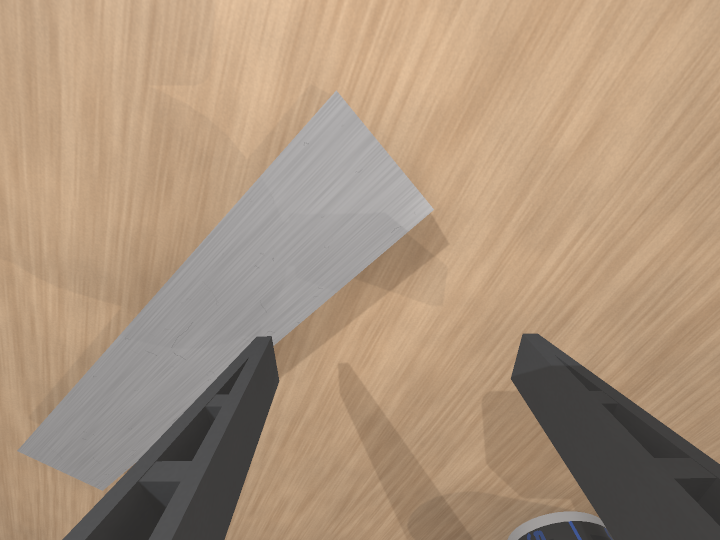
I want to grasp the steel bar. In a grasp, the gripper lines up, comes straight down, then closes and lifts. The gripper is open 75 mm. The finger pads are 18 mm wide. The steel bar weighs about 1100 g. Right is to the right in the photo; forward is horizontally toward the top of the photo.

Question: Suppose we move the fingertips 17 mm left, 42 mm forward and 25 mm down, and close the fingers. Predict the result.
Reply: A finger hits the steel bar on the way in.

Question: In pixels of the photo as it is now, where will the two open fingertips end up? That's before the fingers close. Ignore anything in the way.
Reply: (231, 210) and (454, 207)

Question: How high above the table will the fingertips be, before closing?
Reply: 7 mm

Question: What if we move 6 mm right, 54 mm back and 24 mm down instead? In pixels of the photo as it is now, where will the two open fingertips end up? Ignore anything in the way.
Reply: (316, 414) and (476, 413)

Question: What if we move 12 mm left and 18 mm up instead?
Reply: (208, 406) and (504, 404)
